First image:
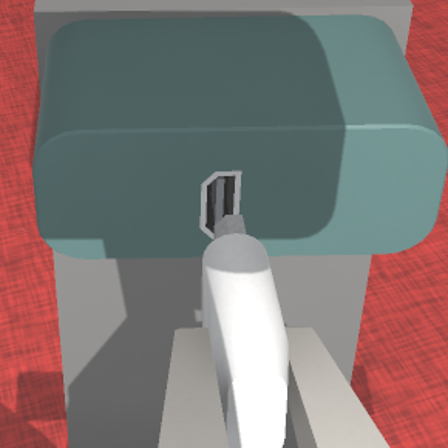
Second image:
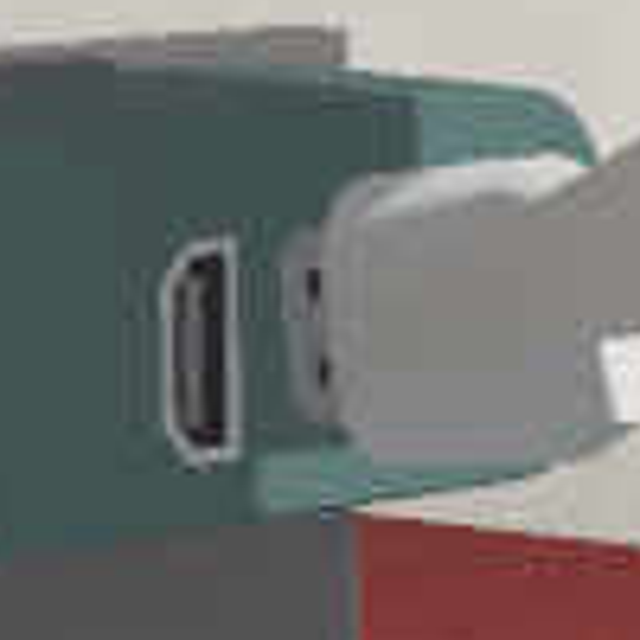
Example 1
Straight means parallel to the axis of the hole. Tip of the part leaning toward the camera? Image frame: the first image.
No

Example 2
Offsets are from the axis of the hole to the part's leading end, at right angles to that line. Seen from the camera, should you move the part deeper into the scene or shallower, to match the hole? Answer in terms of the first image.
Deeper

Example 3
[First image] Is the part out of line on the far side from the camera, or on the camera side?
On the camera side, 3.3 mm.

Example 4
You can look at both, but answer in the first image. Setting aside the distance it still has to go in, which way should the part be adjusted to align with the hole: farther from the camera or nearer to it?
Farther
